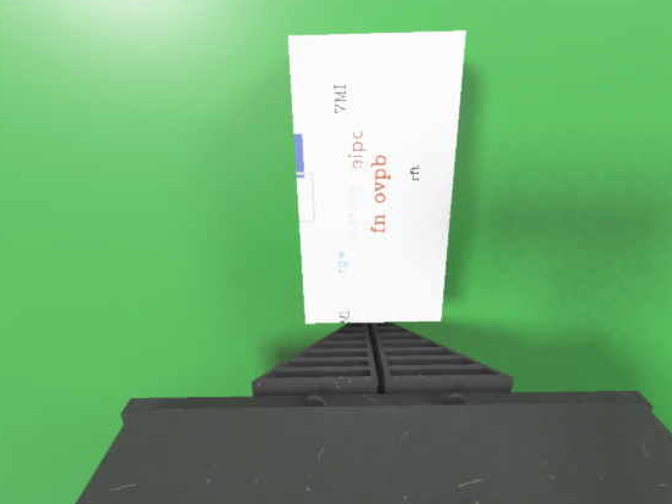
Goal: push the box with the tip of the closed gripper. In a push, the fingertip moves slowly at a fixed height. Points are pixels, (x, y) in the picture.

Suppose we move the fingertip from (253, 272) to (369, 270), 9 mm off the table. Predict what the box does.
It slides, and turns counterclockwise by about 40° (seen from above).
